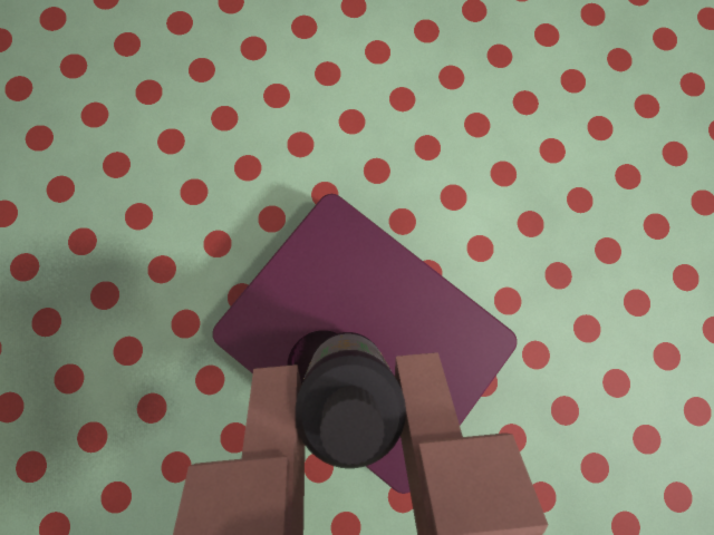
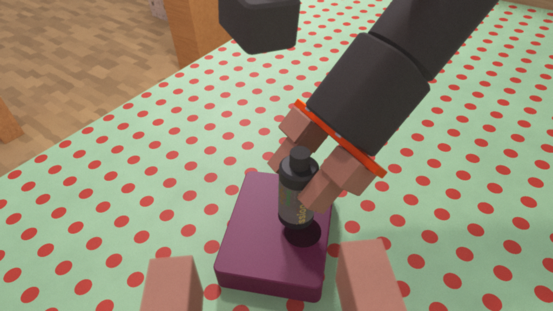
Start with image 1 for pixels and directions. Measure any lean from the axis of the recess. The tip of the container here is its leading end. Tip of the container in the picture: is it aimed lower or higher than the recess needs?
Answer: higher
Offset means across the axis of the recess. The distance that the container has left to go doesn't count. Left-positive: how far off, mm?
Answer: -10.3 mm
